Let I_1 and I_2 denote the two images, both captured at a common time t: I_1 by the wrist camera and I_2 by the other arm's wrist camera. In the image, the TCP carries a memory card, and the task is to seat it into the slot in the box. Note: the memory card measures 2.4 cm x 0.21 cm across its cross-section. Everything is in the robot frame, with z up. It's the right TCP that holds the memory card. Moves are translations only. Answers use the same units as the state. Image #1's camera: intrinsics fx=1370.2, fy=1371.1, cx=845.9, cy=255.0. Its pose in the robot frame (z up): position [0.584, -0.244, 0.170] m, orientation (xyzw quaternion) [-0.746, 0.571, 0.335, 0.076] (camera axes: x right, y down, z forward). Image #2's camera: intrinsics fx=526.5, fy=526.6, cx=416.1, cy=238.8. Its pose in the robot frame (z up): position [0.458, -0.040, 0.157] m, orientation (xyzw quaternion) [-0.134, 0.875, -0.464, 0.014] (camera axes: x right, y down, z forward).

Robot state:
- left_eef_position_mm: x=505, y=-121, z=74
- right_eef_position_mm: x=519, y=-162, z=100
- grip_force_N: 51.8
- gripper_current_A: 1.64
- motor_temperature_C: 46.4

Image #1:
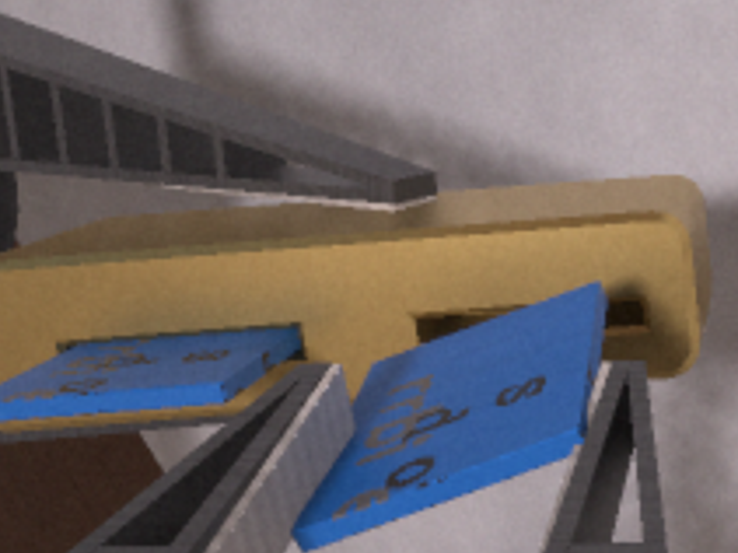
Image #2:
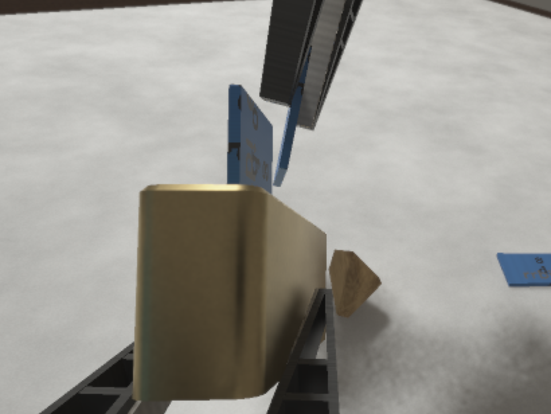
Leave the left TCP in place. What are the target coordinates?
x=505, y=-121, z=74
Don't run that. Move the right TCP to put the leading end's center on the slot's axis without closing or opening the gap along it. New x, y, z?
x=517, y=-164, z=99
